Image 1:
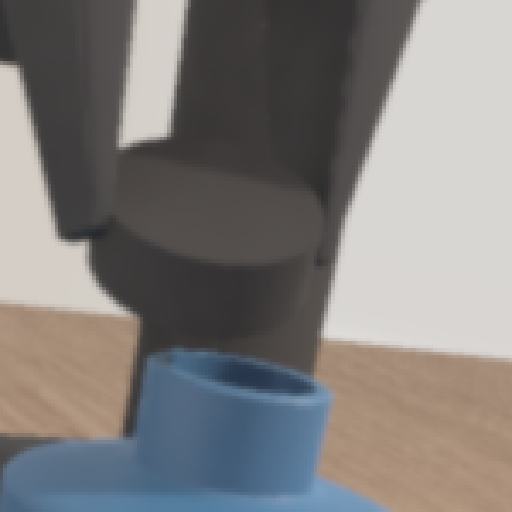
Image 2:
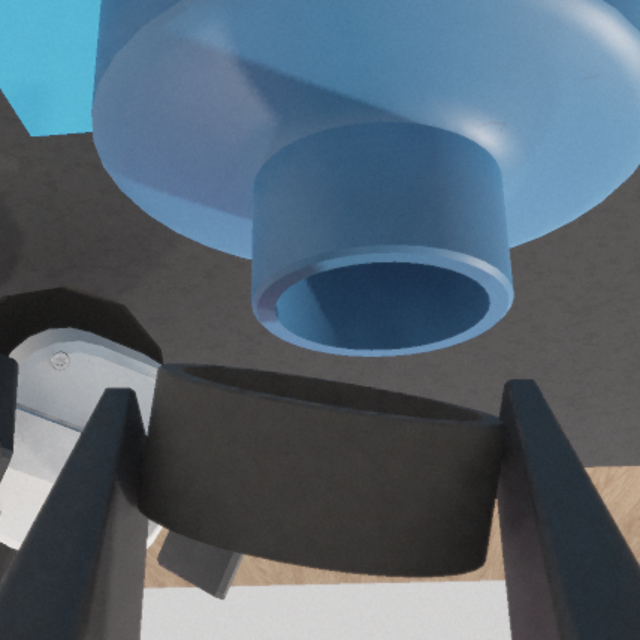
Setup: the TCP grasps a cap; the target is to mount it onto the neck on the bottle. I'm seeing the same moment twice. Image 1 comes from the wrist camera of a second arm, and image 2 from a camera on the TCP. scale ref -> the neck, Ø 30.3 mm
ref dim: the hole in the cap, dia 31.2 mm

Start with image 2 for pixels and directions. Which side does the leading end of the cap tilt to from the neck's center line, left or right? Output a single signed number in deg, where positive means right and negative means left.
11
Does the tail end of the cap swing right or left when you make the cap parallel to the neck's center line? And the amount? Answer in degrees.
Right, 11°
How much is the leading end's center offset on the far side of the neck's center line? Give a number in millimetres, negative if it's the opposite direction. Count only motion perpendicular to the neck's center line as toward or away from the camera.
-10.6
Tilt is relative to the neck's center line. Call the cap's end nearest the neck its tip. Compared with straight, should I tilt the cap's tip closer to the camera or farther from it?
Farther from the camera.
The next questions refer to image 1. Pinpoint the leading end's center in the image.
(196, 271)
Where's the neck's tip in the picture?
(241, 373)
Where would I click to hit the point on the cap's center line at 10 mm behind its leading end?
(207, 218)
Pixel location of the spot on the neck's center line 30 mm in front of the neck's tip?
(278, 185)
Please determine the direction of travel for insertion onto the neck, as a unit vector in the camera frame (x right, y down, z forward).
[-0.20, 0.94, 0.29]
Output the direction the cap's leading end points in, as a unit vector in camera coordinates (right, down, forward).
[-0.21, 0.70, 0.68]
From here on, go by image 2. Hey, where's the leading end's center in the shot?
(332, 392)
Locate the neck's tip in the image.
(382, 309)
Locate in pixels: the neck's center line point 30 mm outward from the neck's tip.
(393, 572)
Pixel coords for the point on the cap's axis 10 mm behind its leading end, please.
(316, 488)
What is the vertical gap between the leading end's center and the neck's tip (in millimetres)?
13.7 mm
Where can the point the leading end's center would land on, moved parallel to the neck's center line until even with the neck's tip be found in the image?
(329, 271)
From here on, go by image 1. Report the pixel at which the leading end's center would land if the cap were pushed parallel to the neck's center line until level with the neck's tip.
(181, 354)
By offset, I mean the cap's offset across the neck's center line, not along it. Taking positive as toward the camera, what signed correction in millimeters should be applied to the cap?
+6.5 mm
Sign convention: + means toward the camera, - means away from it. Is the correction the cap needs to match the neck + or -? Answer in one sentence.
The correction is +.
